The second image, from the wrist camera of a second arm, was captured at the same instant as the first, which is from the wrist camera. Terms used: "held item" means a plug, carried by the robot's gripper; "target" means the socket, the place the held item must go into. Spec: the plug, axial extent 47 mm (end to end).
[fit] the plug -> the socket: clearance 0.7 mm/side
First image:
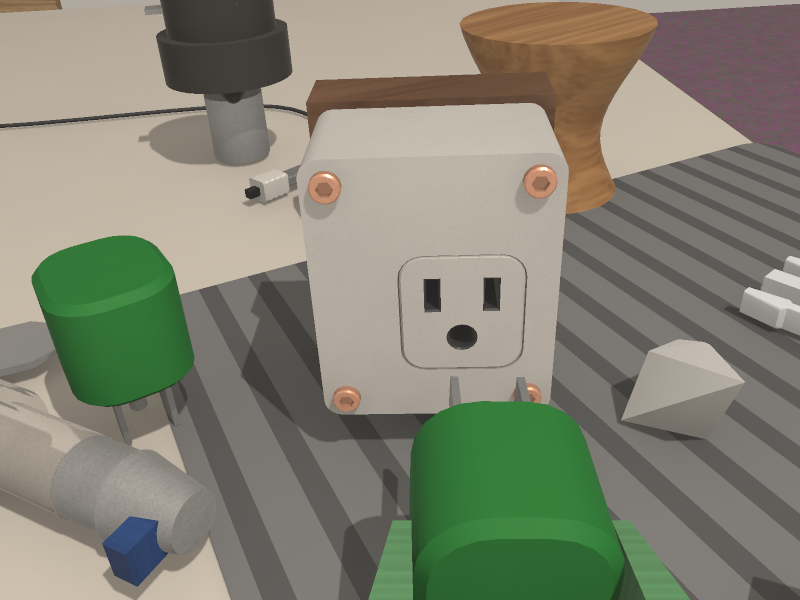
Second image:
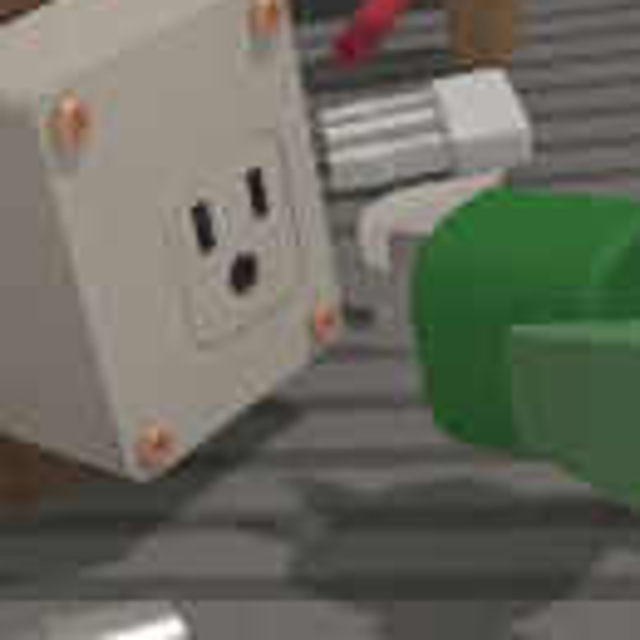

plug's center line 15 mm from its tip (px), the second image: [452, 310]
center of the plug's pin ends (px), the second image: [370, 297]

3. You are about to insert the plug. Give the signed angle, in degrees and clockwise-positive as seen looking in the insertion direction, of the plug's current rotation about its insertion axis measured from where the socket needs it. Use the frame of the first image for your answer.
+3°

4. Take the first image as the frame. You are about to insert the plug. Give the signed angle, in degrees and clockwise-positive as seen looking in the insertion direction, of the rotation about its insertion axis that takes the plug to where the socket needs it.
-3°

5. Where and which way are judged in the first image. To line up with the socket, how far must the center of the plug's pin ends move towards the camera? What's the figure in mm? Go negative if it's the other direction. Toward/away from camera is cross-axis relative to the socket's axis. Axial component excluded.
7.8
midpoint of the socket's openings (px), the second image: [237, 240]
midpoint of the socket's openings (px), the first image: [462, 315]
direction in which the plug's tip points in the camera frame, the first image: [0.00, -0.50, 0.86]
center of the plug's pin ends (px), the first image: [484, 409]

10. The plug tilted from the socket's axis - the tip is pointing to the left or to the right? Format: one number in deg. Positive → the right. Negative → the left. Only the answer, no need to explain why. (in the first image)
-2

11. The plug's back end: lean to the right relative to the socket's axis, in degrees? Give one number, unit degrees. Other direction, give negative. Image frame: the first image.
2
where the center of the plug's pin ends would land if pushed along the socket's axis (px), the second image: [260, 273]

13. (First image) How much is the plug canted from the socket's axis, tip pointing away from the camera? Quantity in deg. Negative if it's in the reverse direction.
2

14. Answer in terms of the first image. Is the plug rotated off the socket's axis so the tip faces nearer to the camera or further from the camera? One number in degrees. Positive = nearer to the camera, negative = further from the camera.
-2
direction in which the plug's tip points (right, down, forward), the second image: [-0.73, -0.18, 0.66]

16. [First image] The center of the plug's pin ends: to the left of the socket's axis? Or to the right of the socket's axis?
right

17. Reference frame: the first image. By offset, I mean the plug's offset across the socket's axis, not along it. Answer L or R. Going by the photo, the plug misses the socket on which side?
R
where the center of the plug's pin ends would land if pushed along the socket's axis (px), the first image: [477, 343]
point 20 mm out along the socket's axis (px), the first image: [466, 371]
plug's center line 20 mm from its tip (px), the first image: [495, 482]
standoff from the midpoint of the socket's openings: 22.4 mm
